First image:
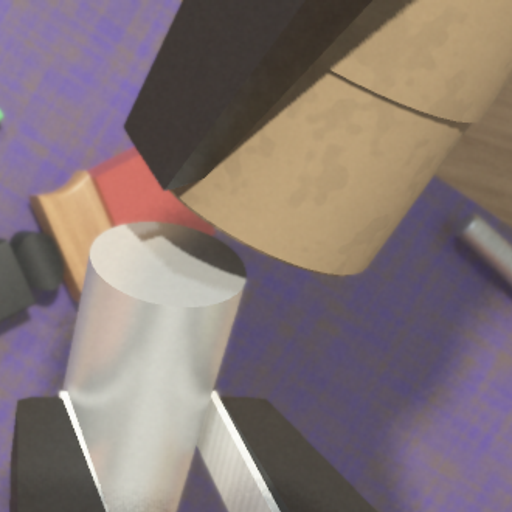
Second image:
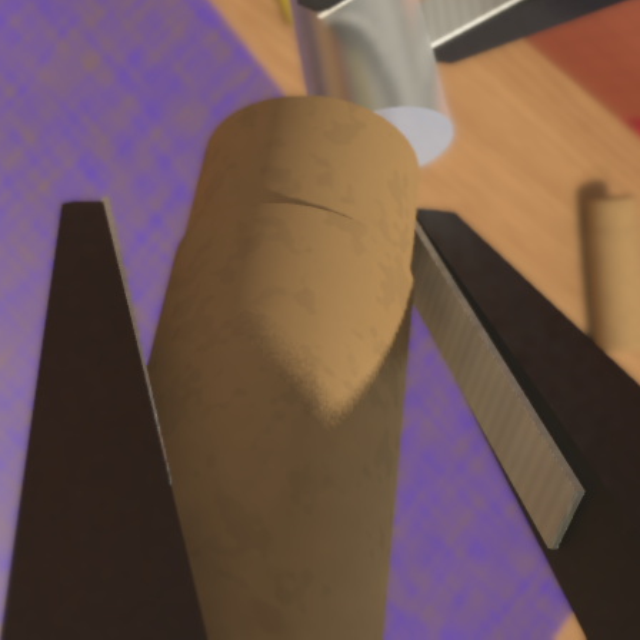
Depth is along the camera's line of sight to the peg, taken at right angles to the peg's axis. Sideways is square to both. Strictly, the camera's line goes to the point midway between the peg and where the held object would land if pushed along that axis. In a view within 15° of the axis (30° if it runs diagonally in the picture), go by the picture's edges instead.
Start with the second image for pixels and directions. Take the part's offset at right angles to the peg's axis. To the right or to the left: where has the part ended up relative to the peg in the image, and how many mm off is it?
To the left, 6.6 mm
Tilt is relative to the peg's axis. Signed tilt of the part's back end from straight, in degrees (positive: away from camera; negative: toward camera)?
-13.3°
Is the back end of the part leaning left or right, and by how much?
Left, 13.4°
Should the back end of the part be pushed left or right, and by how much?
Right, 13.4°
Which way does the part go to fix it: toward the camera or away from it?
Away from the camera, 3.5 mm.
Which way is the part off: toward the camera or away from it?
Toward the camera, 3.5 mm.
